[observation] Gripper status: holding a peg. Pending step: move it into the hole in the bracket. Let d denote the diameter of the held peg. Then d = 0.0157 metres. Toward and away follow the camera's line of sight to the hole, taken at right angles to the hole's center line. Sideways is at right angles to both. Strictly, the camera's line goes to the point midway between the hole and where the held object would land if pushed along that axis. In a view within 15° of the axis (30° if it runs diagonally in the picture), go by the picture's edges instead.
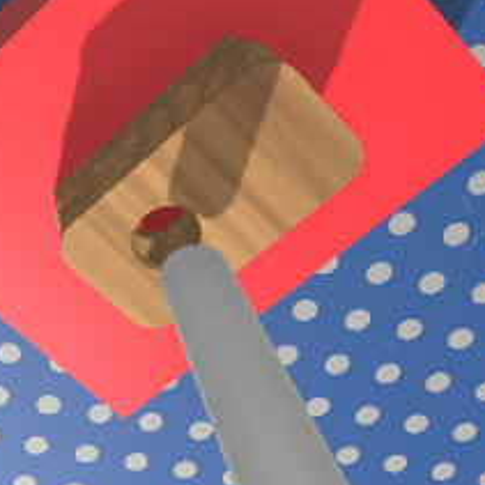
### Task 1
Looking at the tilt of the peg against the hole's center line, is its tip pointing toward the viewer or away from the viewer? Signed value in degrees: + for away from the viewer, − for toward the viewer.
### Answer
0.6
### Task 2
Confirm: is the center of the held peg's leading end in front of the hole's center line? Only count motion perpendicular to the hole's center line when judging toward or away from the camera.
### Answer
no
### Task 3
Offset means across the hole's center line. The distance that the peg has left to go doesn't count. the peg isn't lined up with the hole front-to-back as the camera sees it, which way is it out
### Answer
back, away from the camera
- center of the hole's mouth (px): (168, 237)
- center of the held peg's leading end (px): (194, 275)
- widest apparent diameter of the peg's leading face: 71 px
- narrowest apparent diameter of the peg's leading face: 59 px
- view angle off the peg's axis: 34.3 degrees
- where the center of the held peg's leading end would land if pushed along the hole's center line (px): (182, 250)
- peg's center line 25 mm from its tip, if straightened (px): (225, 345)
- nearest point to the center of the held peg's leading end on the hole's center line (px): (179, 262)
